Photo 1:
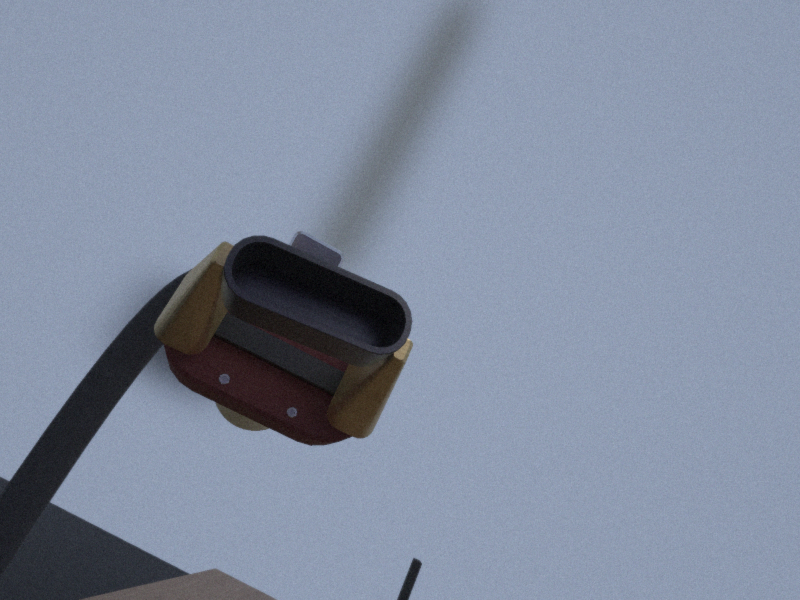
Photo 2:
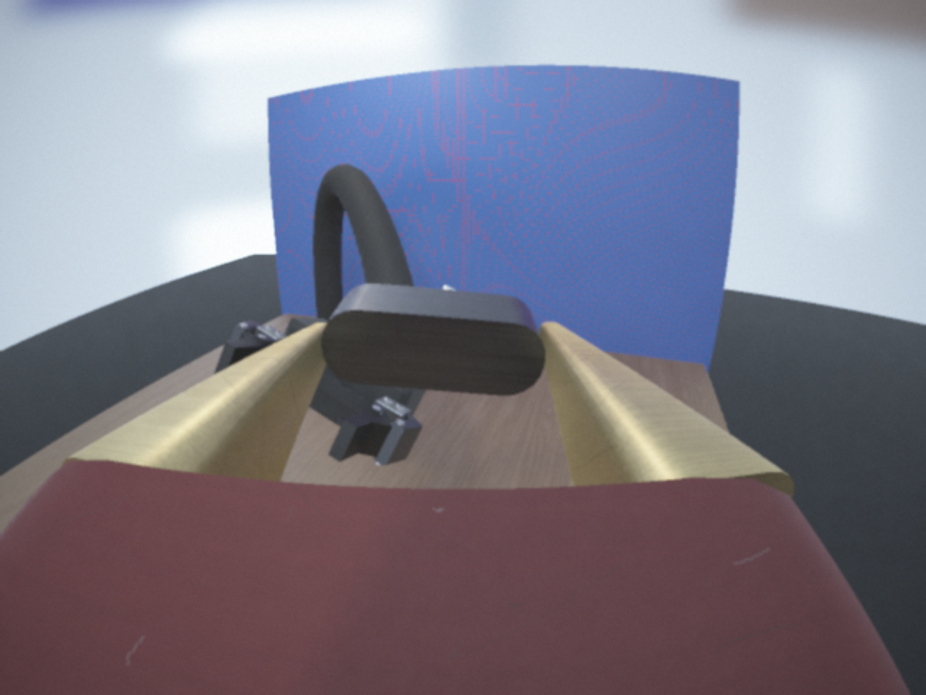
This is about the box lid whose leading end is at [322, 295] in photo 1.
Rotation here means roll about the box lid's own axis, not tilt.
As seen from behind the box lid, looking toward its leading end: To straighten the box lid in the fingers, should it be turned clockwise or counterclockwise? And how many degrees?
Counterclockwise, 5°
